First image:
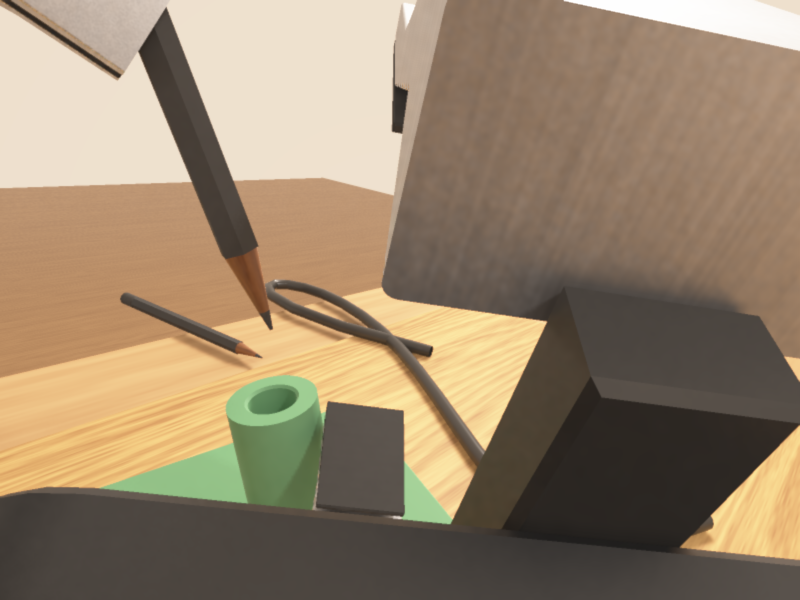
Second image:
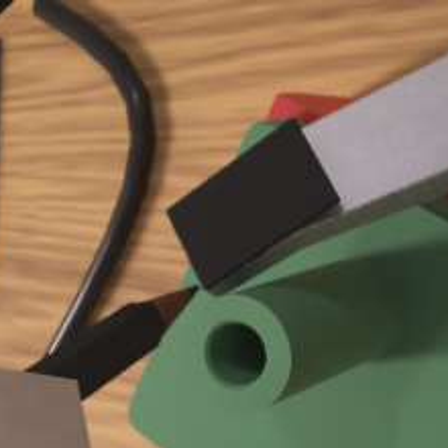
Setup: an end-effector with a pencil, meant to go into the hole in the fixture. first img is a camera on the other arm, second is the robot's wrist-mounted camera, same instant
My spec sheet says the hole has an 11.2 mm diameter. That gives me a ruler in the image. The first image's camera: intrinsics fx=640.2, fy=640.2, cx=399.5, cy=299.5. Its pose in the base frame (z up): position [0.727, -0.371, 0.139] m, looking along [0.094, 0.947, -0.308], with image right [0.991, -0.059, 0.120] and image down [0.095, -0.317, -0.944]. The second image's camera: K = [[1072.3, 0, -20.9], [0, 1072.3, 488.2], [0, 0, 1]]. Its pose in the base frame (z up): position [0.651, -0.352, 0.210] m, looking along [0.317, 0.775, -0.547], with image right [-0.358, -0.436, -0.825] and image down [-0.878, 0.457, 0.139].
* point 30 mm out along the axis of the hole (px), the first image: (247, 277)
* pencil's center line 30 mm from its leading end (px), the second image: (90, 361)
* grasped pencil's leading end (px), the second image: (197, 287)
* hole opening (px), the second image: (235, 355)
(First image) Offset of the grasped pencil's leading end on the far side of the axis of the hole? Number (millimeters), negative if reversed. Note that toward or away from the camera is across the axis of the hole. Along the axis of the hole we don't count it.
-18.3
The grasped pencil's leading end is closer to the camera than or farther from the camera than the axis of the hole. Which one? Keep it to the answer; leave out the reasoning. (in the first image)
closer
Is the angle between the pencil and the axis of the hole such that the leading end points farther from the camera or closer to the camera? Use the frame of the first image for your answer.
closer
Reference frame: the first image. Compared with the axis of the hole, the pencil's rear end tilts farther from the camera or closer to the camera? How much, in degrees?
farther, 4°
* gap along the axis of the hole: 25.7 mm
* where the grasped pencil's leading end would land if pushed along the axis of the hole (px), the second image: (285, 262)
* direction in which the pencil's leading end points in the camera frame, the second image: [0.59, -0.44, 0.67]
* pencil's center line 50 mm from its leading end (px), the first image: (162, 55)
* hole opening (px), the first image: (271, 399)
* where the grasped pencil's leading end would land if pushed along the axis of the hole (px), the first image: (293, 441)
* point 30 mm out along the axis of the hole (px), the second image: (132, 394)
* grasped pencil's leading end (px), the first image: (271, 329)
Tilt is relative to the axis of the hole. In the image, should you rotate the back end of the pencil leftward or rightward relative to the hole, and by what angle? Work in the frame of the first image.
Rightward, 10°
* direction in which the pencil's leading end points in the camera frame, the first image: [0.27, 0.89, 0.38]
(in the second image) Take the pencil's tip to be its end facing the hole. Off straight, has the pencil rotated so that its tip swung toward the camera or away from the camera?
Away from the camera
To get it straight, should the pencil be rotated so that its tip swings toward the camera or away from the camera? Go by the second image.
Toward the camera
